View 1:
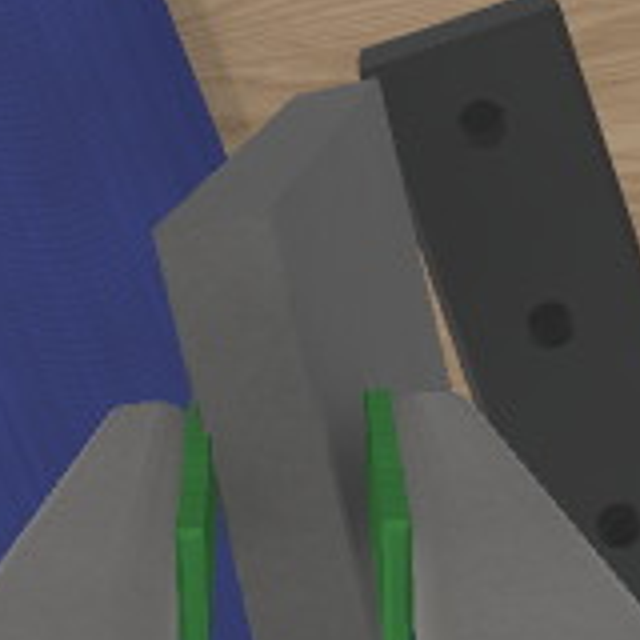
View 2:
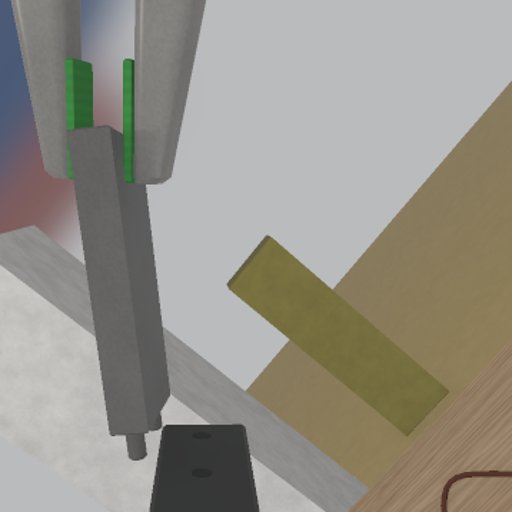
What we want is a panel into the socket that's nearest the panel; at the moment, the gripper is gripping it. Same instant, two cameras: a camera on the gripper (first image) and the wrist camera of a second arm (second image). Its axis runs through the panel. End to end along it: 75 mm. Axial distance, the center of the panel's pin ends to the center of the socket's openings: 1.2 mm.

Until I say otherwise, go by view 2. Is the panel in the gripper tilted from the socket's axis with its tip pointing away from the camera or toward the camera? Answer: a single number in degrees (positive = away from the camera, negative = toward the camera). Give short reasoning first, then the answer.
If it were straight, the panel would be seen about 68° from end-on
It's seen about 73° from end-on
Its back end leans 73 - 68 = 5° away from the camera, so its tip points toward the camera
Answer: -5
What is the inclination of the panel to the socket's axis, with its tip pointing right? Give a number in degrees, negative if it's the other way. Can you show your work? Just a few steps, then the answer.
Tip at (146, 442)
50 mm back along its center line: (121, 247)
If it were straight, that would be at (140, 247)
The difference has a component of 19.1 px left
At about 4.17 px/mm, that's 19.1 / 4.17 = 4.6 mm
Its back end leans asin(4.6 / 50) = 5° that way, so its tip points right
Answer: +5
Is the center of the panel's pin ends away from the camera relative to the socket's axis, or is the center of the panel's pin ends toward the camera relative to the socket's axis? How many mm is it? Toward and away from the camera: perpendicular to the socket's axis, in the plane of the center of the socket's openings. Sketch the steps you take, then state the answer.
View 2: tip at (146, 442), socket at (201, 452)
View 1: tip at (383, 231), socket at (516, 225)
Let g be the gap along the axis, d the offset away from view 2's camera, and s the offset to the right in view 2
s ≈ -14.2 mm
In view 2 it looks 2.8 mm out along the axis: 0.92 g + 0.38 d + 0.02 s = 2.8
In view 1 it looks -3.2 mm out along the axis: 0.26 g - 0.96 d - 0.1 s = -3.2
Solving: g = 1.2 mm, d = 5.1 mm
Answer: Away, 5.1 mm
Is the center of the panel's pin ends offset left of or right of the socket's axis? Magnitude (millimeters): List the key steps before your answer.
Tip at (146, 442), socket at (201, 452)
Gap along the axis ≈ 1.2 mm
Pushed straight in, it lands at (147, 446)
Its miss has a component of 54.7 px left
Scale that way ≈ 3.85 px/mm
Offset = 54.7 / 3.85 = 14.2 mm
Answer: Left, 14.2 mm
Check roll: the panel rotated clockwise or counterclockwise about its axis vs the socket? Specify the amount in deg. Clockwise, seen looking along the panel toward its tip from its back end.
Clockwise, 5°
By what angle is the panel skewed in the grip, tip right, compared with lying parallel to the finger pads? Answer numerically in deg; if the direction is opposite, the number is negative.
+10
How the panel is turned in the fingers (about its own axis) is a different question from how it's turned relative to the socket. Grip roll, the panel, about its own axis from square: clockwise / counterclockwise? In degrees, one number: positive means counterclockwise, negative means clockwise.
+12
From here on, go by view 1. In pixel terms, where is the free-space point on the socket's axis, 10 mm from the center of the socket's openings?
(523, 249)
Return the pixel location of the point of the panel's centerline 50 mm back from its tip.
(318, 358)
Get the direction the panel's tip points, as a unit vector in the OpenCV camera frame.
[0.13, -0.10, 0.99]
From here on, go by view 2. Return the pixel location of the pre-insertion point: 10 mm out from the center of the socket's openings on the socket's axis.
(201, 416)
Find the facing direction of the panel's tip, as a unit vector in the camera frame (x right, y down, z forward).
[0.10, 0.96, 0.26]
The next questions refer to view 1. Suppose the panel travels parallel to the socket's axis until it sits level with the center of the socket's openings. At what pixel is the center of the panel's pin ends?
(383, 228)
